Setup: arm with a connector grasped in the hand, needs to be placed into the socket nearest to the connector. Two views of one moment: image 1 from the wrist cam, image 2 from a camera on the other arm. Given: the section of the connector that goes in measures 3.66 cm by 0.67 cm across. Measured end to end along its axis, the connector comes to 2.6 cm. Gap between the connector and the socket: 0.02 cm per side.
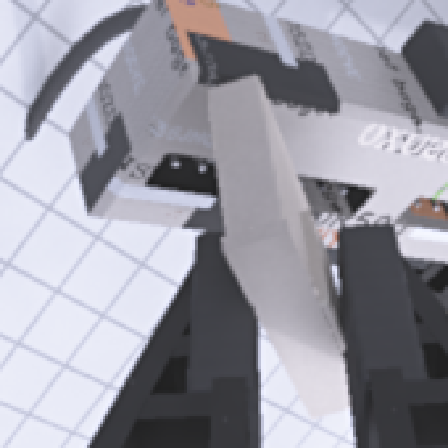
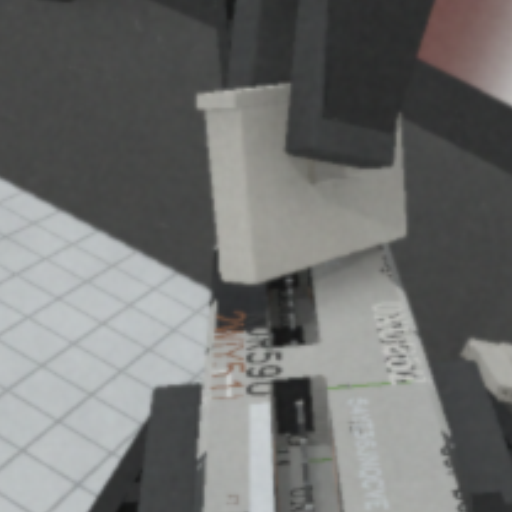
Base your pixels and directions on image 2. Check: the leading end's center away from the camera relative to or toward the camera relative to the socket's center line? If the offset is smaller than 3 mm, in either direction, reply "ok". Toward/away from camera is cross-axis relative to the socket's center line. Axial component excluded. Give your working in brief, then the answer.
Image 2: leading end at (321, 256), socket at (289, 288)
Image 1: leading end at (271, 177), socket at (267, 187)
Let g be the gap along the axis, d the offset away from image 2's camera, and s the offset to the right in image 2
s ≈ 5.1 mm
In image 2 it looks 4.4 mm out along the axis: 0.91 g + 0.42 d - 0.01 s = 4.4
In image 1 it looks -1.1 mm out along the axis: 0.82 g - 0.42 d - 0.39 s = -1.1
Solving: g = 3.1 mm, d = 3.9 mm
Answer: Away
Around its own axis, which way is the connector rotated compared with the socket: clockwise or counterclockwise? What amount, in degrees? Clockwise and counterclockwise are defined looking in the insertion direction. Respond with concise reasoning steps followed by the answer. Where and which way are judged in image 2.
Across its leading end, its midline runs from (304, 255) to (338, 258)
Matched to the socket, that would run from (299, 258) to (343, 254)
So it's rolled about 42° clockwise
Answer: Clockwise, 42 degrees
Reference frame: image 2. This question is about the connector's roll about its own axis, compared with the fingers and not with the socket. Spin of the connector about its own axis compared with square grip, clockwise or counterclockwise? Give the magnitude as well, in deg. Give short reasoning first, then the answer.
Across its leading end, its midline runs from (304, 255) to (338, 258)
Square in the fingers, that would run from (308, 254) to (334, 259)
So it's rolled about 14° counterclockwise
Answer: Counterclockwise, 14 degrees
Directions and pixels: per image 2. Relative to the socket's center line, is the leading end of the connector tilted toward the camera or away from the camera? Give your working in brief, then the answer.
If it were straight, the connector would be seen about 67° from end-on
It's seen about 78° from end-on
Its tail end leans 78 - 67 = 11° away from the camera, so its leading end points toward the camera
Answer: Toward
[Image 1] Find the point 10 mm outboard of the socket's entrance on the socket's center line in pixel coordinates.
(289, 244)
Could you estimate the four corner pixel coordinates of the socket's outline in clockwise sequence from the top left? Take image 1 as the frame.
(166, 151), (379, 188), (352, 217), (142, 186)
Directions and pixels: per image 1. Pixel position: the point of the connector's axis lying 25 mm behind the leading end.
(299, 328)
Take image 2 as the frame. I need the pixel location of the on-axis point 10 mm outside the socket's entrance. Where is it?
(284, 226)
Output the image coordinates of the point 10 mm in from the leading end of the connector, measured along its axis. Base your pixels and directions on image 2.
(316, 191)
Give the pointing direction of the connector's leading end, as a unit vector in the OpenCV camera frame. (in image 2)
[0.07, 0.93, 0.35]
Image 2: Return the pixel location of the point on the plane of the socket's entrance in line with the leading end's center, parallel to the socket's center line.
(322, 275)
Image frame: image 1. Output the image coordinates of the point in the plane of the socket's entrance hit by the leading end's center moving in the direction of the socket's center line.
(264, 159)
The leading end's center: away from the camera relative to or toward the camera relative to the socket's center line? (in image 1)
Toward
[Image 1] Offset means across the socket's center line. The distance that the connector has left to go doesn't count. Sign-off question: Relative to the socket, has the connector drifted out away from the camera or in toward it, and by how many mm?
In toward the camera, 6.4 mm
